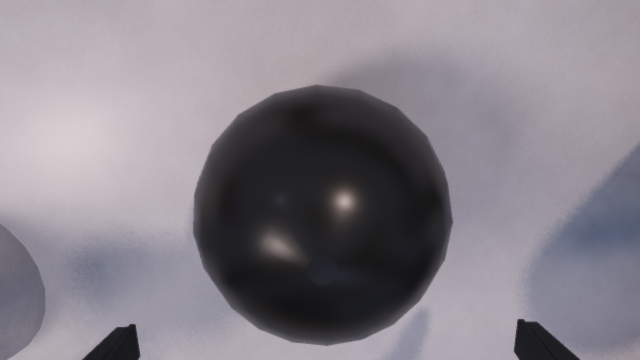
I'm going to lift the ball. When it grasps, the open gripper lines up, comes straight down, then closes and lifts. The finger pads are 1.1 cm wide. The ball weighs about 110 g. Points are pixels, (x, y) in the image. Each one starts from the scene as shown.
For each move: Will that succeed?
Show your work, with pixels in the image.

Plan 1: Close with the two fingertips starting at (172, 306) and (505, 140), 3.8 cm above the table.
Way in: clear.
The fingers overlap it by 3.3 cm from their tips.
Width at the pads: 6.9 cm
Once gripped, the pads press on it about 10° from head-on.
Weight: about 110 g
Center of mass: (322, 211), 0.5 cm horizontally from the middle of where it's gripped
The pads can hold that.
Answer: Yes

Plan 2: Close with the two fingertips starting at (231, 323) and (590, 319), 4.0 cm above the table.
Way in: clear.
The fingers overlap it by 1.7 cm from their tips.
They only catch its edge, so the first finger pushes it aside.
Answer: No

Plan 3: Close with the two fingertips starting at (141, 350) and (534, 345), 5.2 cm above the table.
Way in: clear.
The fingers overlap it by 0.5 cm from their tips.
They only catch its edge, so the first finger pushes it aside.
Answer: No

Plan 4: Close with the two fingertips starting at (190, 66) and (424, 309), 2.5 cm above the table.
Way in: clear.
The fingers overlap it by 4.6 cm from their tips.
Width at the pads: 7.0 cm
Once gripped, the pads press on it head-on.
Weight: about 110 g
Center of mass: (322, 211), 0.1 cm horizontally from the middle of where it's gripped
The pads can hold that.
Answer: Yes

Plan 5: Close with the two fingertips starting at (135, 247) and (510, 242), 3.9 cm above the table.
Way in: clear.
The fingers overlap it by 3.1 cm from their tips.
Width at the pads: 6.9 cm
Once gripped, the pads press on it about 15° from head-on.
Weight: about 110 g
Center of mass: (322, 211), 0.8 cm horizontally from the middle of where it's gripped
The pads can hold that.
Answer: Yes

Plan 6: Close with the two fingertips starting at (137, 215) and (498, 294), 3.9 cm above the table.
Way in: clear.
The fingers overlap it by 3.1 cm from their tips.
Width at the pads: 6.8 cm
Once gripped, the pads press on it about 15° from head-on.
Weight: about 110 g
Center of mass: (322, 211), 1.2 cm horizontally from the middle of where it's gripped
The pads can hold that.
Answer: Yes
